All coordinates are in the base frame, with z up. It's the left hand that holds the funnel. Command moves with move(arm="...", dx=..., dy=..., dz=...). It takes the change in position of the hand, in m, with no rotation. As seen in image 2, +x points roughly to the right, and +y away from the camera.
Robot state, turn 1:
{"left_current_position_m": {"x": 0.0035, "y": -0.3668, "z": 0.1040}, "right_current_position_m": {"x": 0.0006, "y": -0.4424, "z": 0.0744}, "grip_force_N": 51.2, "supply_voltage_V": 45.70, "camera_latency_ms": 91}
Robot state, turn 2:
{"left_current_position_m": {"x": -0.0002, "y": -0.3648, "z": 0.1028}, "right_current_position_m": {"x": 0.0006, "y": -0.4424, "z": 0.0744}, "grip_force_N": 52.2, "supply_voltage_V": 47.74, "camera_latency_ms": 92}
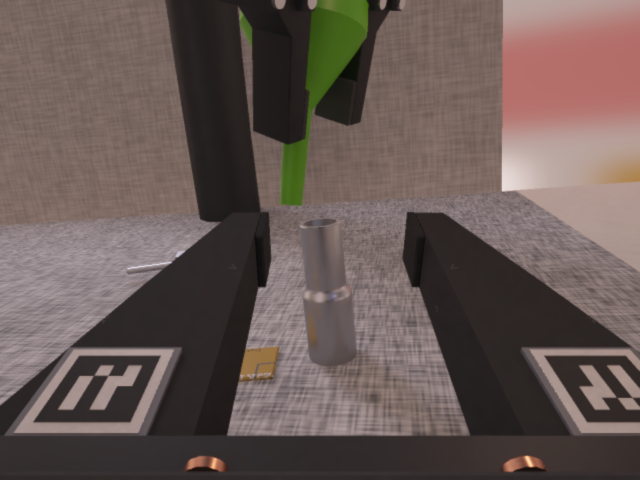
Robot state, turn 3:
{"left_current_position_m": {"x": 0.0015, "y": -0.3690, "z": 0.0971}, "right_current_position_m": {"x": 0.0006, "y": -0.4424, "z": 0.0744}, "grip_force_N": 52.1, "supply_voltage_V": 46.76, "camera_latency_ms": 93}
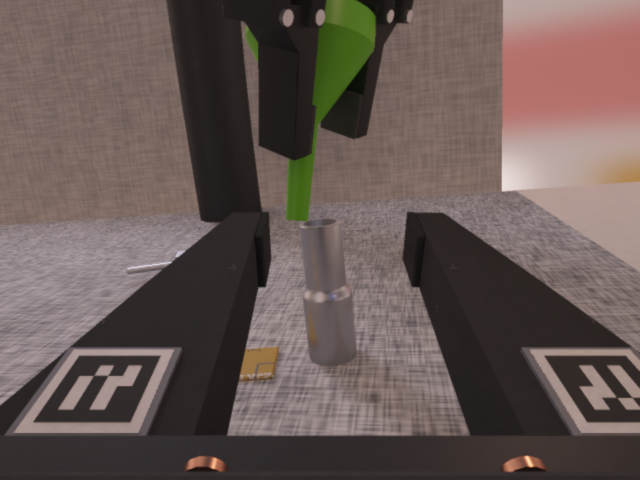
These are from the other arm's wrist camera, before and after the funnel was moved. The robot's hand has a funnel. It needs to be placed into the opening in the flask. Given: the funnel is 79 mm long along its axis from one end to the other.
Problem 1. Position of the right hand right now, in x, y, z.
{"x": 0.0006, "y": -0.4424, "z": 0.0744}
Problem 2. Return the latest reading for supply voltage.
46.76 V
